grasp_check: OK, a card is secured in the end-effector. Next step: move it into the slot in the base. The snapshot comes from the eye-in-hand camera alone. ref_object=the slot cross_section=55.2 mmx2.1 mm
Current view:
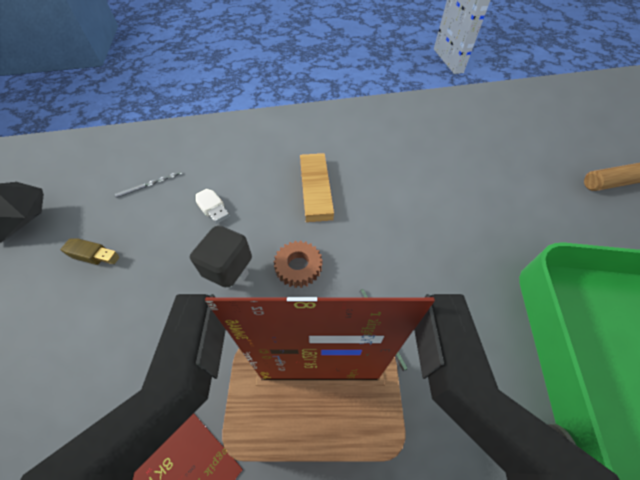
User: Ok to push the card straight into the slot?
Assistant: Yes. It's lined up and straight, so push it straight in.
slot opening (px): (320, 378)
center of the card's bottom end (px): (319, 377)
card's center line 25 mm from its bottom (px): (319, 363)
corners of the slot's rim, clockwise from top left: (261, 375), (378, 375), (379, 380), (261, 380)
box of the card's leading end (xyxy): [263, 376, 376, 378]
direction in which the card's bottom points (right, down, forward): [0.00, 0.57, 0.82]
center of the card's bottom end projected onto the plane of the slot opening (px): (320, 378)
